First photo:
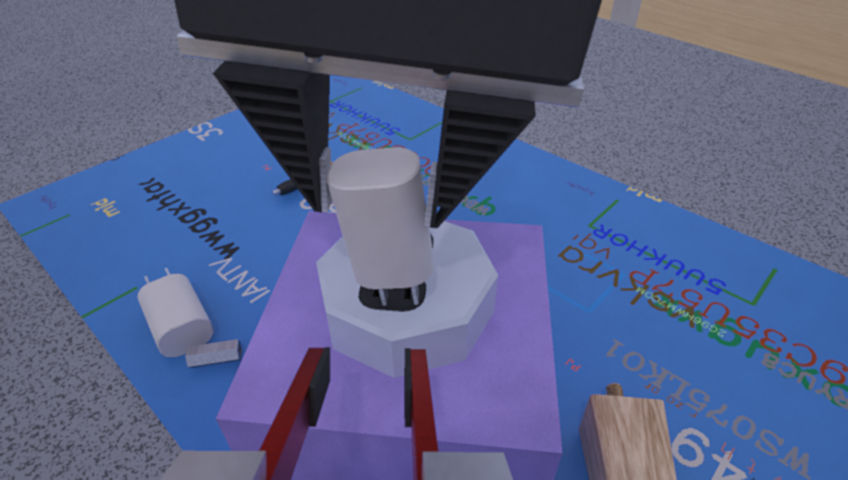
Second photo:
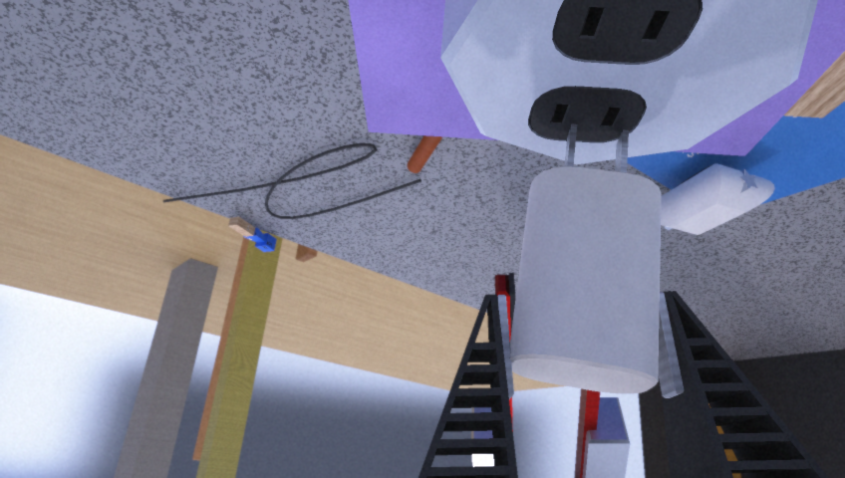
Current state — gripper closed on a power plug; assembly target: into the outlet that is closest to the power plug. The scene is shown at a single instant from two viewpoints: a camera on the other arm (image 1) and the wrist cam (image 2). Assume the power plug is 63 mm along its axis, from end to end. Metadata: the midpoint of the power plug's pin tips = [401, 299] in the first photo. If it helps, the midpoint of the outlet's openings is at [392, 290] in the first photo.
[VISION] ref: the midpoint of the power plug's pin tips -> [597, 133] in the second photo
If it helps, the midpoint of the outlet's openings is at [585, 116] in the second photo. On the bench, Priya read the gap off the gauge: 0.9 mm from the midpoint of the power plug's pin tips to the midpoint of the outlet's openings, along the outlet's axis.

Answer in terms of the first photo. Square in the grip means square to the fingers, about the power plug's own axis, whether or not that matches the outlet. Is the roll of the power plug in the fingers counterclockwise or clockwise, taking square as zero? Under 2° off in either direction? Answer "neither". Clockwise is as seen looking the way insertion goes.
counterclockwise
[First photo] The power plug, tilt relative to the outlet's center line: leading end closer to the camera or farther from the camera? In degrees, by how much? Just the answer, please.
closer, 1°
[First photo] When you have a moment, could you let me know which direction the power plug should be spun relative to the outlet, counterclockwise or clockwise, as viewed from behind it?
Clockwise
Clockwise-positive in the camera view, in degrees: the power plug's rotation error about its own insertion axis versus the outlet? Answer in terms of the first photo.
-3°
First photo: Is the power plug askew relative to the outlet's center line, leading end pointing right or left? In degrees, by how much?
right, 6°
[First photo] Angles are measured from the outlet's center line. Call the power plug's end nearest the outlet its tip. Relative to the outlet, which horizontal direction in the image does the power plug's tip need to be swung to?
Left
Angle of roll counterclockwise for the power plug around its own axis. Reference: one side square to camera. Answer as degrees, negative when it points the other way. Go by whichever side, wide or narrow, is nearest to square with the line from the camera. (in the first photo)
-14
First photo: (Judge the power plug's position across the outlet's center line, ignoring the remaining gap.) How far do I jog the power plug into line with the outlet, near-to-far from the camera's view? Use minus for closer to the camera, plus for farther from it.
+6.3 mm
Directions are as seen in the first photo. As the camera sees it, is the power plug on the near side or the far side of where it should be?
the near side
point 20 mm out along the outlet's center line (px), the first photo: [390, 254]
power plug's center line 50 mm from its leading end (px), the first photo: [379, 199]
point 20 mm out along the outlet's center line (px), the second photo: [588, 185]
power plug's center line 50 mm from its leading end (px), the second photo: [583, 318]
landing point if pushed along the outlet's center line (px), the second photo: [597, 130]
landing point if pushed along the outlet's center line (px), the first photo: [401, 301]
